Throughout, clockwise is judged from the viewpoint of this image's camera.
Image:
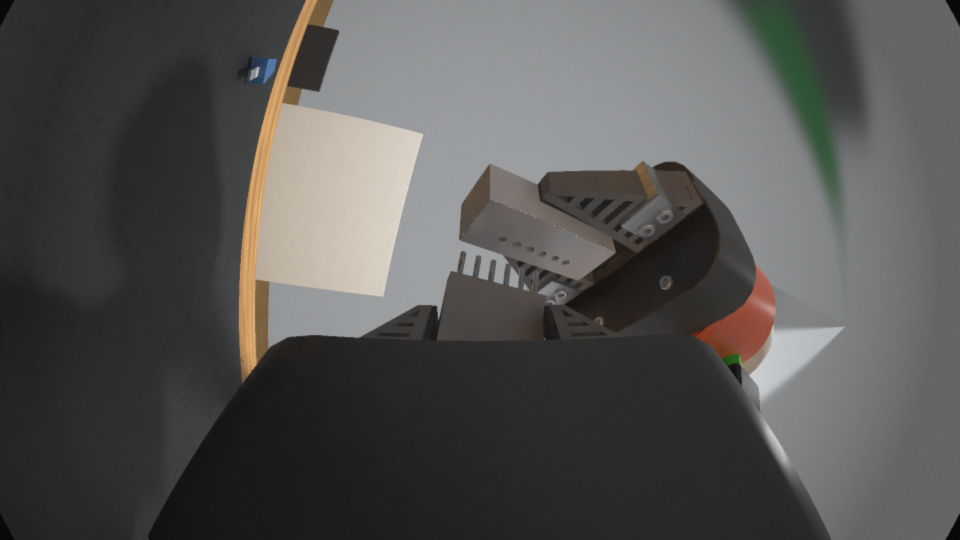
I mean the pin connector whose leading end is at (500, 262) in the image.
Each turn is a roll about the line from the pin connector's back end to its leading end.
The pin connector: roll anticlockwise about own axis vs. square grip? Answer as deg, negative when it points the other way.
-17.4
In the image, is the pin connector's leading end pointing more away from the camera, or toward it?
away
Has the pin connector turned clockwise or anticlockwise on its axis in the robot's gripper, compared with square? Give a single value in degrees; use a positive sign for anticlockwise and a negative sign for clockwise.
-17.4
